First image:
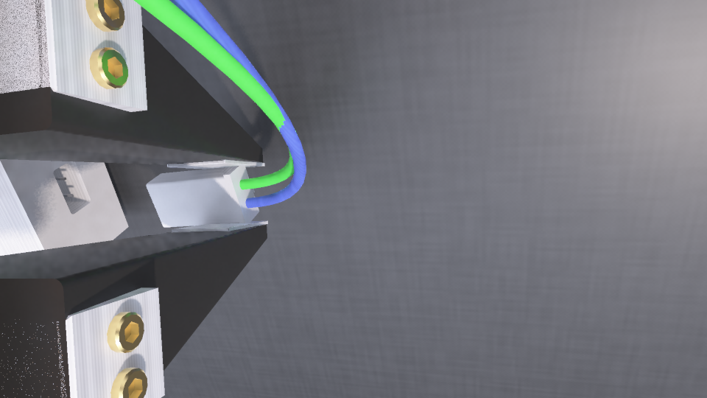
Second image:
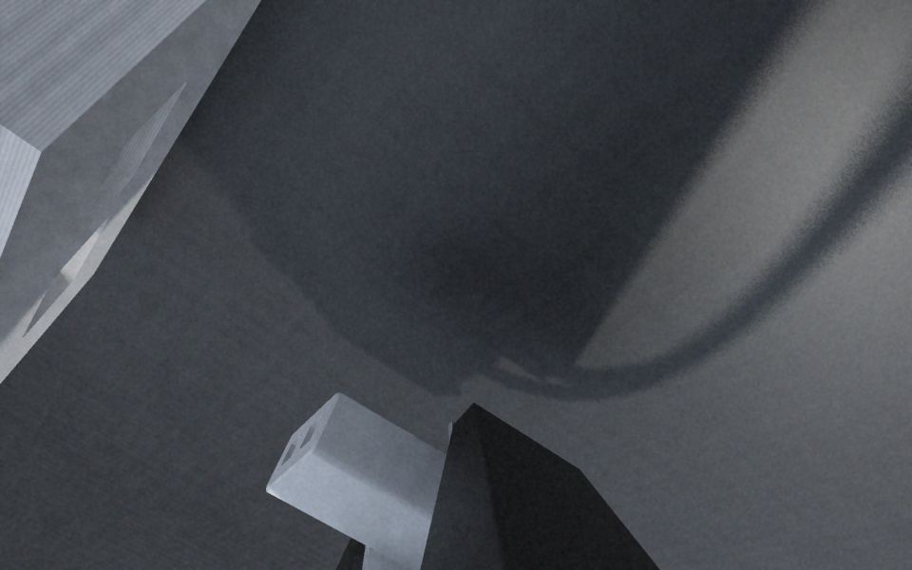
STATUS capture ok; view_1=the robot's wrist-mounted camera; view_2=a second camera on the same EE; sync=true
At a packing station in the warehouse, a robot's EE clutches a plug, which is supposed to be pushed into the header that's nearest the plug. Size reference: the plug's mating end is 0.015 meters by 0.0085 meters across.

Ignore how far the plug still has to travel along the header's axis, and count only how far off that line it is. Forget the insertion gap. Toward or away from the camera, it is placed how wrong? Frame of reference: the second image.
Too far away from the camera
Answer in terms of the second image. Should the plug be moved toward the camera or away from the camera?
toward the camera
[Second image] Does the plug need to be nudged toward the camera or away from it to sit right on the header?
Toward it
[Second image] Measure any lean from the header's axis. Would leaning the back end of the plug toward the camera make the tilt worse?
Yes
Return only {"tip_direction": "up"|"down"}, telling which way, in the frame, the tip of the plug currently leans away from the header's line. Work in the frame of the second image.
{"tip_direction": "down"}
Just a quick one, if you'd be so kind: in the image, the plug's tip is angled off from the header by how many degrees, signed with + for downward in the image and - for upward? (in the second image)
+3°
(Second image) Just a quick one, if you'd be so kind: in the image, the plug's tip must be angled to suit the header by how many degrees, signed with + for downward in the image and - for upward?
-3°
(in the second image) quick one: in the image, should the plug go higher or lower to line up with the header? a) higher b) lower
a
